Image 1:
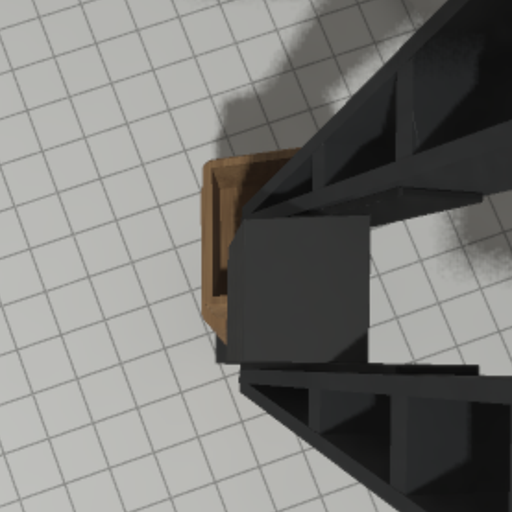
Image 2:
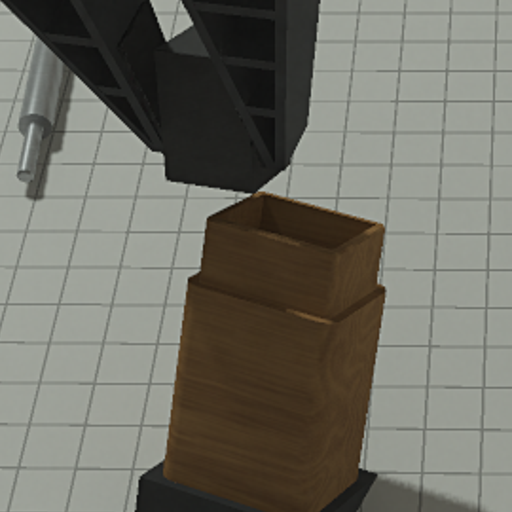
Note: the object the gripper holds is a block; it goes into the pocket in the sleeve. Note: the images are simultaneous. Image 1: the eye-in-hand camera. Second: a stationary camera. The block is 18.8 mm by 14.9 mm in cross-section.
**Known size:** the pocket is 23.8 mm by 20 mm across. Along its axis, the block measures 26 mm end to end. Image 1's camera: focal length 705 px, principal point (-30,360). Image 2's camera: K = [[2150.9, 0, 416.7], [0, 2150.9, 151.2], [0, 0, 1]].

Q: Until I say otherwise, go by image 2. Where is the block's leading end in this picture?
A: (228,172)

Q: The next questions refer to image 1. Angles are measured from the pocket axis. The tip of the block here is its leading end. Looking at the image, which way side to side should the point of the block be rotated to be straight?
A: Right

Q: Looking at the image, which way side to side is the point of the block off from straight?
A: Left

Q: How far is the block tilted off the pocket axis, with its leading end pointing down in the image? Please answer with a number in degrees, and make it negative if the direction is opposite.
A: -7

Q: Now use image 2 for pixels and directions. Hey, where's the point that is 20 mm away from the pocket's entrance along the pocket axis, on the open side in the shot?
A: (311,118)

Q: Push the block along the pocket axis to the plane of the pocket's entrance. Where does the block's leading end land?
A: (225,201)

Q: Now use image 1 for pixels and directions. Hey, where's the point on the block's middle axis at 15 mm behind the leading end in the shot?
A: (290,296)

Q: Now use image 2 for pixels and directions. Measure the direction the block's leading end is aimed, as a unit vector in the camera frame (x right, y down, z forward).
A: [0.04, 0.92, 0.39]

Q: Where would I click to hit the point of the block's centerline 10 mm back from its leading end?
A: (225,123)

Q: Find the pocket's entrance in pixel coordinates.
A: (297,220)

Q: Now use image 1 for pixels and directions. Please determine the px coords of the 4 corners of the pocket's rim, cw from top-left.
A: (212,168), (335,151), (339,289), (212,296)

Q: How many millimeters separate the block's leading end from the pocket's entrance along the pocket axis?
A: 5.8 mm

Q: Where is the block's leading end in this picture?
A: (275,304)

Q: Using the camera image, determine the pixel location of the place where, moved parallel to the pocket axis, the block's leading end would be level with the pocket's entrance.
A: (277,310)

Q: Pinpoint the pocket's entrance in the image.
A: (272,225)

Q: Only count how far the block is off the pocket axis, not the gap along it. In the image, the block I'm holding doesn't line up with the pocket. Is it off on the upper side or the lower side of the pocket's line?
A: lower

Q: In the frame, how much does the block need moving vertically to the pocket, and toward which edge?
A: 15.0 mm, toward the top edge

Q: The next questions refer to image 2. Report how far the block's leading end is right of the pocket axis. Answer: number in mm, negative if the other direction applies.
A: -13.9

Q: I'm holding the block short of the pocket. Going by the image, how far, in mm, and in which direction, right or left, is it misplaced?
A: 13.9 mm, left

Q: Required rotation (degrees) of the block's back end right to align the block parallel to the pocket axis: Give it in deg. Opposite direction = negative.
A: 11

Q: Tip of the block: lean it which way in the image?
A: Left
